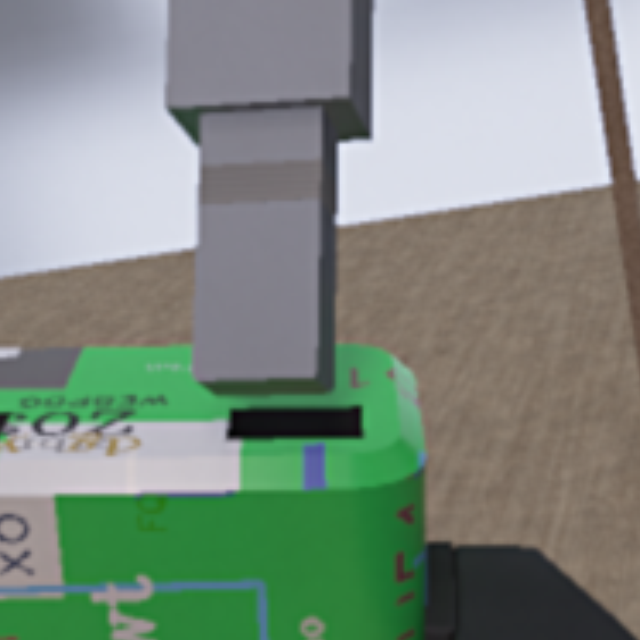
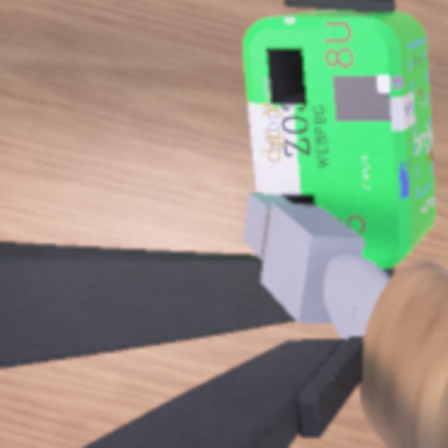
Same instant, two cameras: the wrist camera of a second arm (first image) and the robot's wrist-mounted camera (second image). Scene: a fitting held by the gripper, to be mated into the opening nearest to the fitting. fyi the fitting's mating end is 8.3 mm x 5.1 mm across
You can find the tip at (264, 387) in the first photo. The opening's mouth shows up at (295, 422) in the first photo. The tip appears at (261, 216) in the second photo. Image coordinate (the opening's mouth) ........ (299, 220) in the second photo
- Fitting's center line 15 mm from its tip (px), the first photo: (269, 172)
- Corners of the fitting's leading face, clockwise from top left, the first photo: (195, 381), (314, 377), (331, 393), (217, 397)
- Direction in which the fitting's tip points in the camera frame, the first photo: [0.00, 0.99, -0.17]
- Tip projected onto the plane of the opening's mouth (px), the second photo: (270, 210)
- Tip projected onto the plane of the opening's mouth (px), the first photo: (266, 450)
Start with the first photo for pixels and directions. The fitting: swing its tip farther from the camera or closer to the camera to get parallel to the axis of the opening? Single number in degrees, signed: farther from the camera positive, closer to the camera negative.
33
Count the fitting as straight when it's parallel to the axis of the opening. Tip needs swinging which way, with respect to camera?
Away from the camera.
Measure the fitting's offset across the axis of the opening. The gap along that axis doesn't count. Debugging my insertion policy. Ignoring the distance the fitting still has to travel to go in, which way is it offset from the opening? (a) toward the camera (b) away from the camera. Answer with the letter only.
a
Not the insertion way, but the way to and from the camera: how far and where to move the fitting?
4.8 mm farther from the camera
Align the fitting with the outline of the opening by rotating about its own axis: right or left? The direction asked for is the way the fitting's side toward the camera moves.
Right
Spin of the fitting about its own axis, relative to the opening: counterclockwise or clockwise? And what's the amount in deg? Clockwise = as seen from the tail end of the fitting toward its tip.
13 degrees clockwise
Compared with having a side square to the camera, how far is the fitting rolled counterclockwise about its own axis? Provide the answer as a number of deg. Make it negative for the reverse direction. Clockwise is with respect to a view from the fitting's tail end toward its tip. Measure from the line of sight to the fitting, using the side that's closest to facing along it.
-16
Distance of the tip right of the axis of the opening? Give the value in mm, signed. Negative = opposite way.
-2.0
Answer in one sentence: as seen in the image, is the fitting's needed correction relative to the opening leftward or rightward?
Its needed correction is rightward.
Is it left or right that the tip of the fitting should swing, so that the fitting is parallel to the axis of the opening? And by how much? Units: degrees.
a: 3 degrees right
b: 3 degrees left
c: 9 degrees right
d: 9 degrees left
a
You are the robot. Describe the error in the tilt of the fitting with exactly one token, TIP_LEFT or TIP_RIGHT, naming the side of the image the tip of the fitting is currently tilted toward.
TIP_LEFT
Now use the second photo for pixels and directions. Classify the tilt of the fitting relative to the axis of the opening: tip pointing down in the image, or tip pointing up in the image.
Up
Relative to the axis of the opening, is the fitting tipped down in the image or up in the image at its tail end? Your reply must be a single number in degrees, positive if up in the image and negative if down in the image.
-2
